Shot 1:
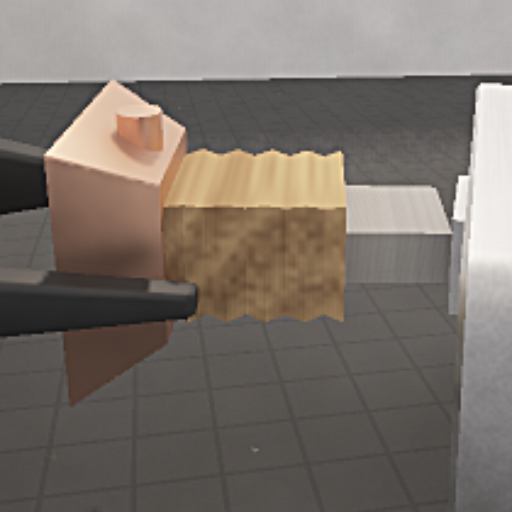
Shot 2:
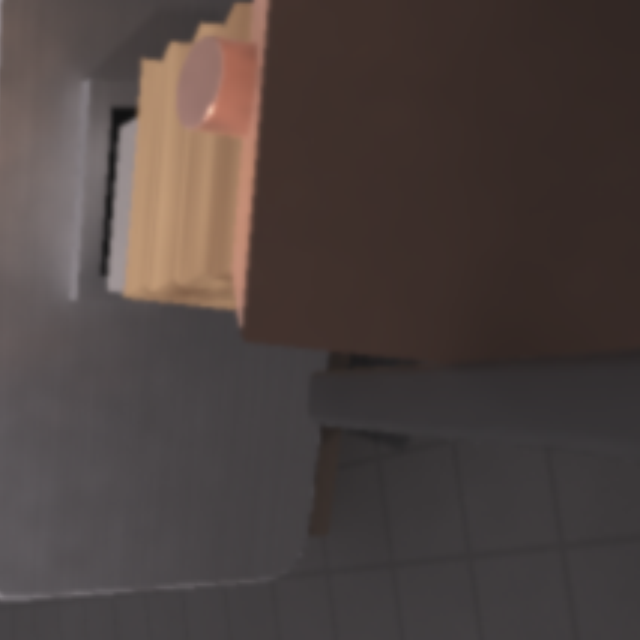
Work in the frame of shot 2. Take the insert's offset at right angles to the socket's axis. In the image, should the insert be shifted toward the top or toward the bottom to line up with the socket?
Toward the top
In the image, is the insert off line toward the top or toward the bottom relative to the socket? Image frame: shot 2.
Toward the bottom
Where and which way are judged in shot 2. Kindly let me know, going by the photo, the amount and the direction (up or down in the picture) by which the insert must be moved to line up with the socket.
Up, 2.5 mm
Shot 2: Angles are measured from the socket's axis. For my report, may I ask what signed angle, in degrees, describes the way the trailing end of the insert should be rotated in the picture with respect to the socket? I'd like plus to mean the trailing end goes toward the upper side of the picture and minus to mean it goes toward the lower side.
-11°
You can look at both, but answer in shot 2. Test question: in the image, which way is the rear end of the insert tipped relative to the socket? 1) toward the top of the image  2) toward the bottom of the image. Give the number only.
1
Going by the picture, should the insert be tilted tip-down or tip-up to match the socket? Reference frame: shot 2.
tip-up
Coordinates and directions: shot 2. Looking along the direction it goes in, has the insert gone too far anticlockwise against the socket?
No
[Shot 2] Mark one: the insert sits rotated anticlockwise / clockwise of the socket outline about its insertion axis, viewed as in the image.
clockwise
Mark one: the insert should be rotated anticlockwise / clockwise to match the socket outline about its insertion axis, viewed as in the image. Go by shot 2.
anticlockwise
